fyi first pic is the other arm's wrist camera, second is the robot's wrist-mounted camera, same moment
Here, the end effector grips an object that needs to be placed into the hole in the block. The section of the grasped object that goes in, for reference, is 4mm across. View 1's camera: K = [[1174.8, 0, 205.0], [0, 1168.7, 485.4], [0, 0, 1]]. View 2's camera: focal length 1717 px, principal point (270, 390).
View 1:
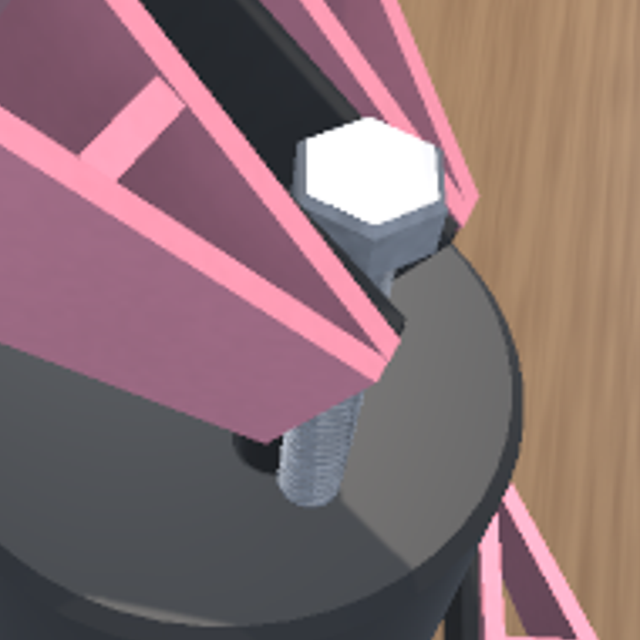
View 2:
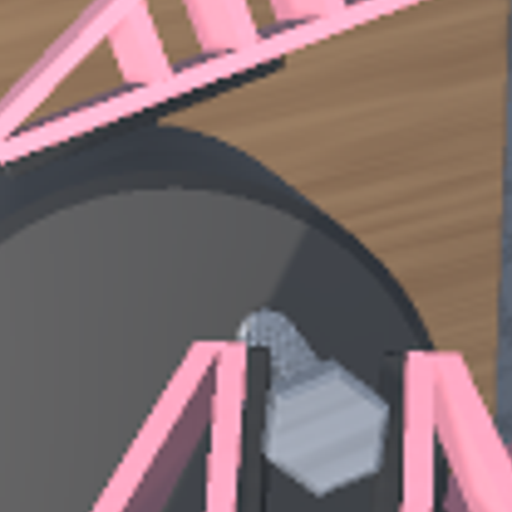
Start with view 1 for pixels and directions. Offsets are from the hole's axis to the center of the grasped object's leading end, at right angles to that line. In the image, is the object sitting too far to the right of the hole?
Yes

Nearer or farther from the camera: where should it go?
farther

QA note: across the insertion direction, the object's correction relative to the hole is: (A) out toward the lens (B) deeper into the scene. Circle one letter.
B

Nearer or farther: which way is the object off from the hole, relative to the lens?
Nearer
